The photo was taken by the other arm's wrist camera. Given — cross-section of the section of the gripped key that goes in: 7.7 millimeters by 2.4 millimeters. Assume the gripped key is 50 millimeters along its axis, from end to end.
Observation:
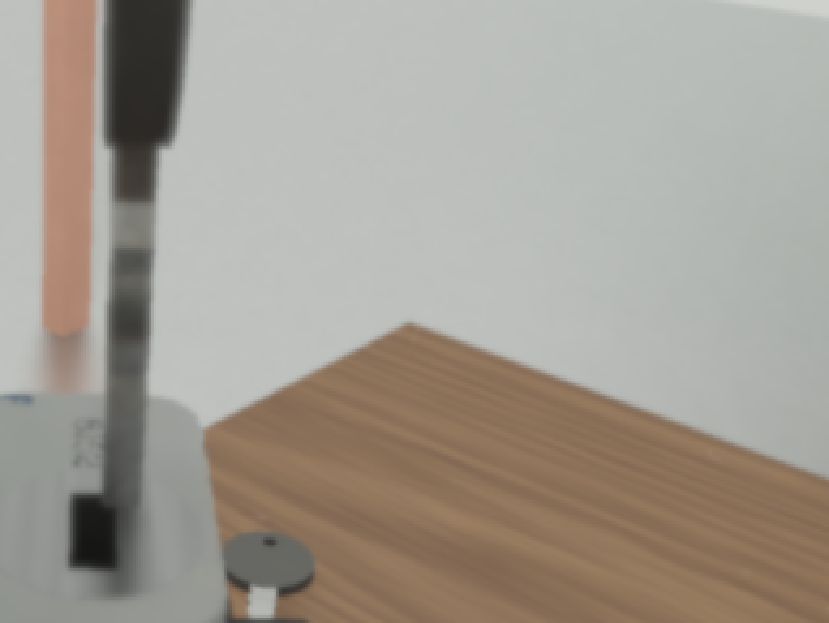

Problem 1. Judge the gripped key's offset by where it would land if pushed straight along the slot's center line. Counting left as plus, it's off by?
-1.7 mm
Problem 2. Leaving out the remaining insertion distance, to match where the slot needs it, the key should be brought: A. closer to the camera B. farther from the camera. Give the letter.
A
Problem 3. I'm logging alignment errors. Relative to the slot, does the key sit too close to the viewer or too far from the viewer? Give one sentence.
It sits too far from the viewer.
